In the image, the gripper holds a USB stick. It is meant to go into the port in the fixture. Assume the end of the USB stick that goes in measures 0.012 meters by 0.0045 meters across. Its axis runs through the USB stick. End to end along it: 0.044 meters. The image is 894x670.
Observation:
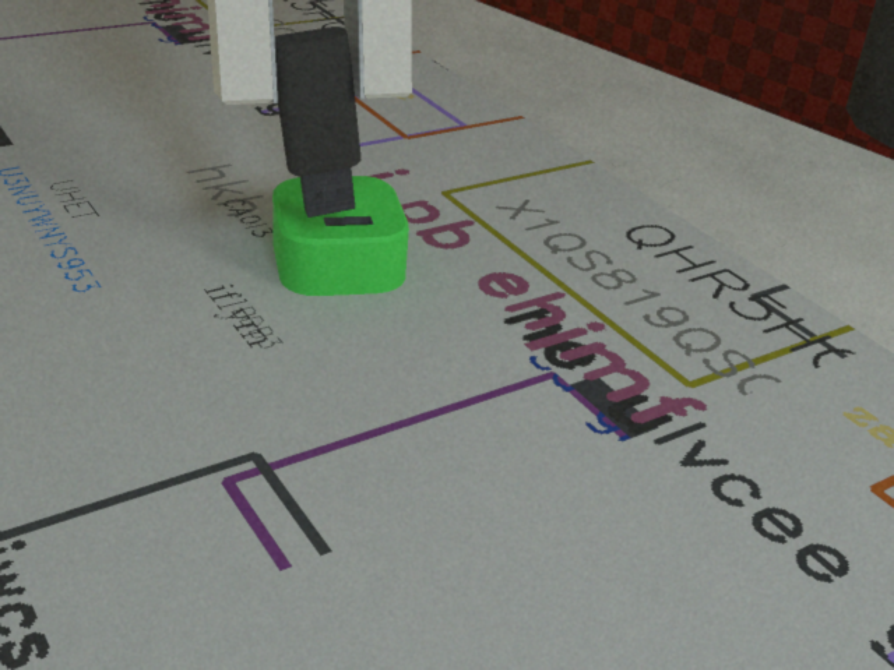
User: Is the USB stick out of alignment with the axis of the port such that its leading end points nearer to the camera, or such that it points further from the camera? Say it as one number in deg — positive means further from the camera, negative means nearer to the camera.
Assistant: 1

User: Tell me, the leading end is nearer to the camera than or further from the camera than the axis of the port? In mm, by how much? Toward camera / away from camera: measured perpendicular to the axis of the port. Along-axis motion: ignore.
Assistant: nearer, 7.3 mm

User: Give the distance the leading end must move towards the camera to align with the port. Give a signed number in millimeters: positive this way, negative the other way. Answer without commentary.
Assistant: -7.3

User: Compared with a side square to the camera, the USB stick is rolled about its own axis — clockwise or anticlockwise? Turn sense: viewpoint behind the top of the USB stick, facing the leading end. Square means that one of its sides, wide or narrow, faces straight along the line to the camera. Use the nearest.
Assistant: anticlockwise

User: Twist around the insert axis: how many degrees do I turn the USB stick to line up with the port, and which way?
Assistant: 5°, clockwise

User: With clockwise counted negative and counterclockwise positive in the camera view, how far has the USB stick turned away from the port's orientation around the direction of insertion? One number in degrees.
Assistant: +5°

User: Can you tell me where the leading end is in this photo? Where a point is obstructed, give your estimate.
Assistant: (330, 209)

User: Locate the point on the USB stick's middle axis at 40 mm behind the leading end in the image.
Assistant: (310, 52)

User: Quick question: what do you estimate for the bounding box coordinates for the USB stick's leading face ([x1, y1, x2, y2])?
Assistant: [304, 201, 356, 218]

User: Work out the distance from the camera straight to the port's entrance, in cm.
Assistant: 28.3 cm

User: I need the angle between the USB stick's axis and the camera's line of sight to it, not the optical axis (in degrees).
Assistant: 62°

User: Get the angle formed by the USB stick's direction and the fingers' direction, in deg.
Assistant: 15°

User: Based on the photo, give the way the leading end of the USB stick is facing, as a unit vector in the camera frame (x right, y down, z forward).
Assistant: [0.05, 0.81, 0.58]

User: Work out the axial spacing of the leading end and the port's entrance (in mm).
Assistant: 6.8 mm

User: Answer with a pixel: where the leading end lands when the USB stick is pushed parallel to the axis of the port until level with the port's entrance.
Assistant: (329, 234)
